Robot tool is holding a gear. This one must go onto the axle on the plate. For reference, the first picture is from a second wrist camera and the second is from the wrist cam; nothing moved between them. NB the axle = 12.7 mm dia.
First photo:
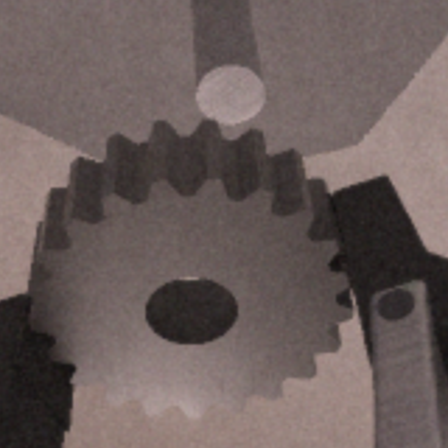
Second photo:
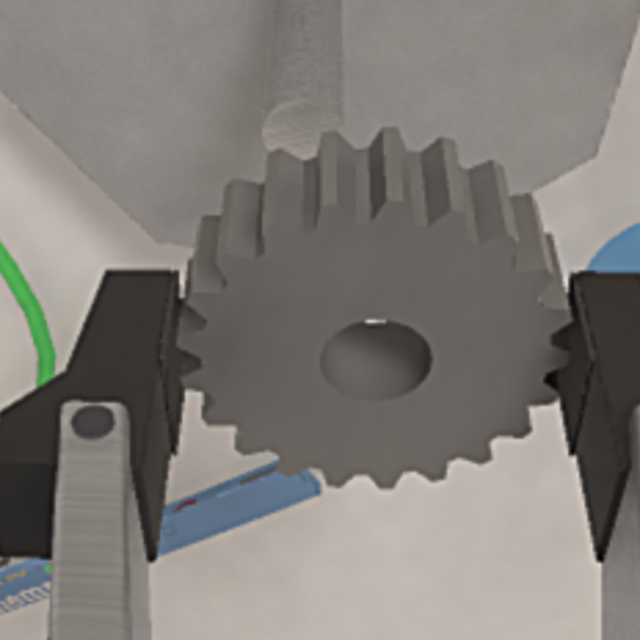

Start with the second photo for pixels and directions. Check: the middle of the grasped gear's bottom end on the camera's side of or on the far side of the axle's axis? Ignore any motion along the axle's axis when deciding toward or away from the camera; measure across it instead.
camera's side
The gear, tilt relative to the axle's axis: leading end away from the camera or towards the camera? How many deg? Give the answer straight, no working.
0°
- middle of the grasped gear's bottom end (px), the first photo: (189, 247)
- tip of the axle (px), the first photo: (230, 95)
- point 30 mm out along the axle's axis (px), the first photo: (241, 192)
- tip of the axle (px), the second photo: (303, 133)
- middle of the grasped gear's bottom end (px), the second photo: (372, 283)
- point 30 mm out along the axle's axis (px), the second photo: (298, 255)
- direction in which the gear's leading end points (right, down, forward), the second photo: [0.01, -0.62, 0.78]
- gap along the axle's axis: 0.0374 m
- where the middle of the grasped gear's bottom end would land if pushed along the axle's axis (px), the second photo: (366, 126)
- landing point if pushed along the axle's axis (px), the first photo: (184, 118)
